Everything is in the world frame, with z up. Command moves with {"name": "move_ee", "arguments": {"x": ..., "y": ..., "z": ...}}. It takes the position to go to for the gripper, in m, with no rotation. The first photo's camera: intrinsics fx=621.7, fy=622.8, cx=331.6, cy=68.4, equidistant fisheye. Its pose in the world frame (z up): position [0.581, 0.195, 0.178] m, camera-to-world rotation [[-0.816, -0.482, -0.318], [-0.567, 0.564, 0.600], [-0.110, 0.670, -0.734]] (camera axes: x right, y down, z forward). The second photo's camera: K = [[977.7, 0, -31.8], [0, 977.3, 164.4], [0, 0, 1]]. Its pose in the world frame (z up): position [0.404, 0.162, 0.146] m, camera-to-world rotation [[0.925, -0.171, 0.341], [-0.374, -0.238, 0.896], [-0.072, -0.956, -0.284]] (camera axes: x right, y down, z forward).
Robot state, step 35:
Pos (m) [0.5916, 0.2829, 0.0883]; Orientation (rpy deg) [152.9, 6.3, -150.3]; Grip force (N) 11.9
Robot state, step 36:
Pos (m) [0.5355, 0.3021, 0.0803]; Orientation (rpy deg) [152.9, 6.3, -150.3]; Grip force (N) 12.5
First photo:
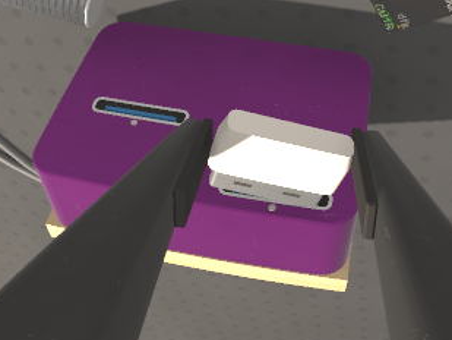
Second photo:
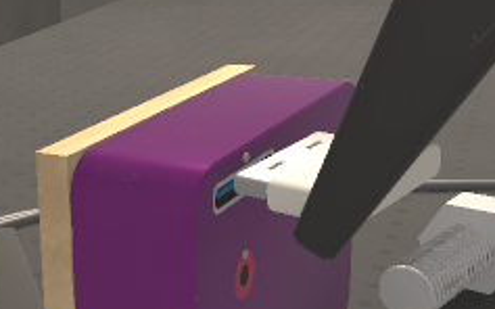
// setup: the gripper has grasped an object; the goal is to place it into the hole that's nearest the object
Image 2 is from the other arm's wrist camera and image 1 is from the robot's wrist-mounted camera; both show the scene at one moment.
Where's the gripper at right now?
[0.5355, 0.3021, 0.0803]
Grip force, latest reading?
12.5 N
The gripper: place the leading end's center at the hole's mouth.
{"name": "move_ee", "arguments": {"x": 0.5304, "y": 0.3060, "z": 0.0761}}
